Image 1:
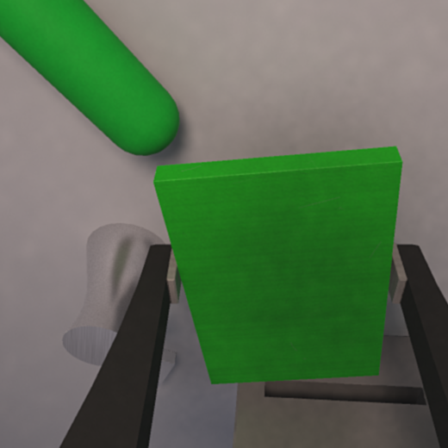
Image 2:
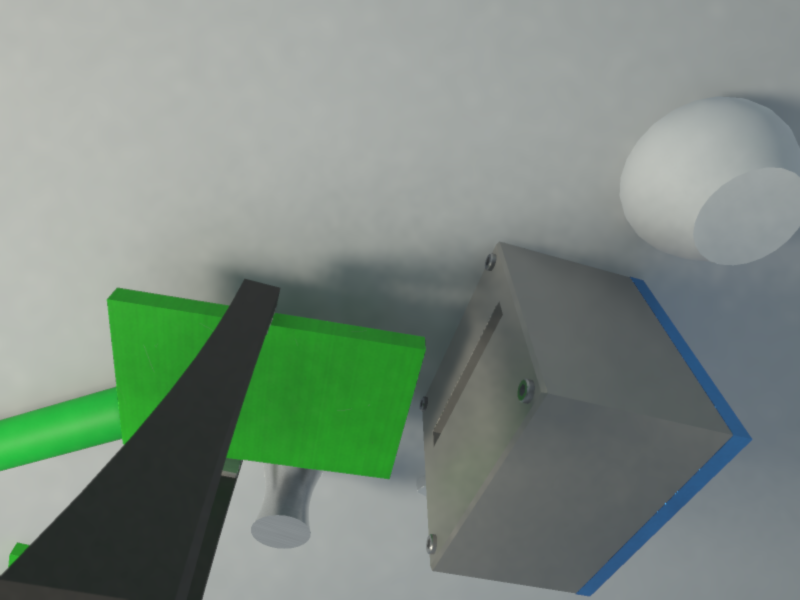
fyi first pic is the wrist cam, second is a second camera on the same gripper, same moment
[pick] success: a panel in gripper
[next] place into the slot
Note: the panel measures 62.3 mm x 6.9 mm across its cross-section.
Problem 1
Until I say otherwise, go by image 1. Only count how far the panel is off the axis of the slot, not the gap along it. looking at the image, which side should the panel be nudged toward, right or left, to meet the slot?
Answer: right
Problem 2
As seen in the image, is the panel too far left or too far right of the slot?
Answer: Too far left
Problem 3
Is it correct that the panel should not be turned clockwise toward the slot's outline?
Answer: No
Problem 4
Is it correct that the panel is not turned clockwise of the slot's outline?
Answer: Yes
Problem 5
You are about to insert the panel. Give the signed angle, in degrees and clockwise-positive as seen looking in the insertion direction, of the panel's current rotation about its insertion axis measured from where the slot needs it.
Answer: -3°
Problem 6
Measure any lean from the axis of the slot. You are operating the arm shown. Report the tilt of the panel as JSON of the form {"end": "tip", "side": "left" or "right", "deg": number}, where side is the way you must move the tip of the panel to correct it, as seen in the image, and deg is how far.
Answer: {"end": "tip", "side": "left", "deg": 6}
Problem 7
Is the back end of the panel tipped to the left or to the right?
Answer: left
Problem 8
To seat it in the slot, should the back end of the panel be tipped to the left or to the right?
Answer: right
